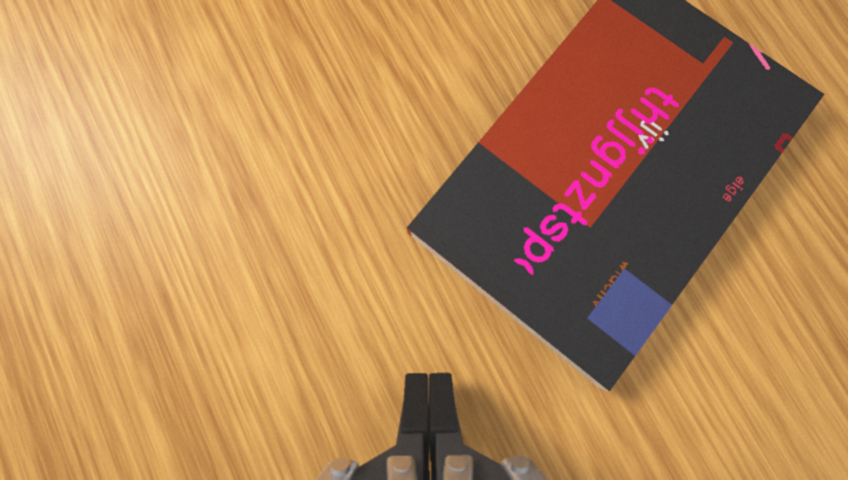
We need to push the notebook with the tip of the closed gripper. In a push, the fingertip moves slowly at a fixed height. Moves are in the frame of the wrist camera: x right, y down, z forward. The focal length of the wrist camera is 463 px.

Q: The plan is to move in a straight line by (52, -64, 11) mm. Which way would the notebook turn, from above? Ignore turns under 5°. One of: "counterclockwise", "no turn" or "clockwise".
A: no turn

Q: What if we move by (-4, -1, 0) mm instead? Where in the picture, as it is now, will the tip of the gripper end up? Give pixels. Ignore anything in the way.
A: (416, 398)

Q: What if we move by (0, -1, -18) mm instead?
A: (429, 419)

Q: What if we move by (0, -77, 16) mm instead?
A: (428, 180)
